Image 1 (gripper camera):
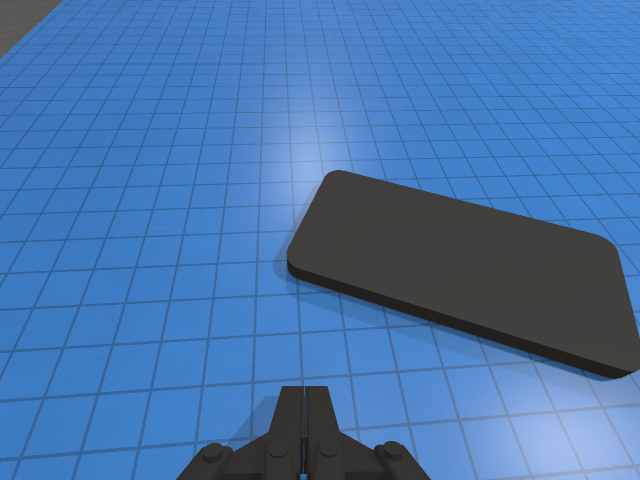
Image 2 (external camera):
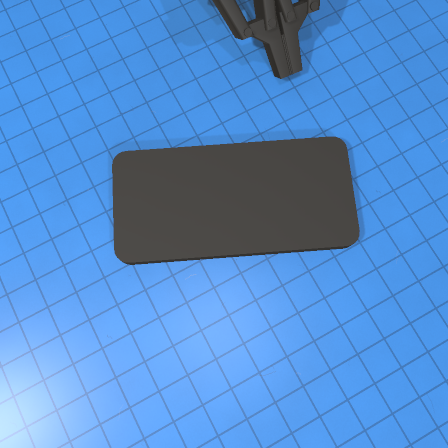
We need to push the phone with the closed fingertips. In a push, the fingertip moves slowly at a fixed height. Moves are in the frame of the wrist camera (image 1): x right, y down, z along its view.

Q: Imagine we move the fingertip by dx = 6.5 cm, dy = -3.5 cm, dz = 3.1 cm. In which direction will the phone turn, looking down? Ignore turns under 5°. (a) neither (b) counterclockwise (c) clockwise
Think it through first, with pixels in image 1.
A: The push goes from [304, 401] to [462, 284].
In image 1, it goes mostly right.
The center of mass is at [452, 255].
The push's line passes below the center of mass.
Pushing right, below the center of mass, turns it counterclockwise.
Answer: b

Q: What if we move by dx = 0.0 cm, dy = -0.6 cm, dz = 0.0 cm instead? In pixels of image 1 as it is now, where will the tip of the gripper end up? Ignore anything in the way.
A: [304, 382]
